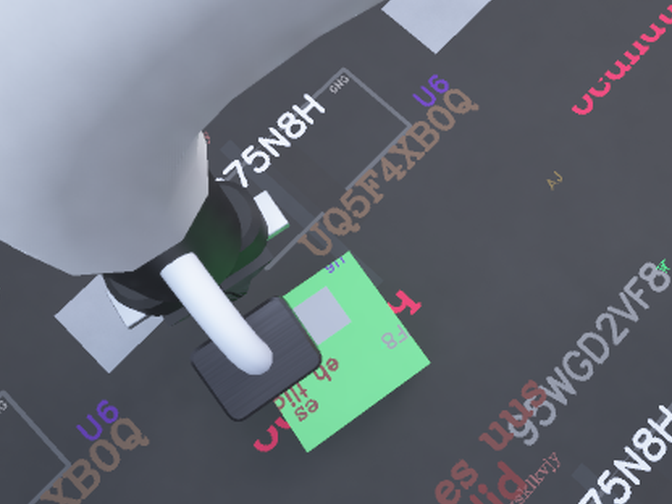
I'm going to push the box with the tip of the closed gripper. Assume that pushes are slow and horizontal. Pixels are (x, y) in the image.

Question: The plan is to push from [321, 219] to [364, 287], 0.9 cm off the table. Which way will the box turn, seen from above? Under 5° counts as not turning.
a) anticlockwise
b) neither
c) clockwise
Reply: c
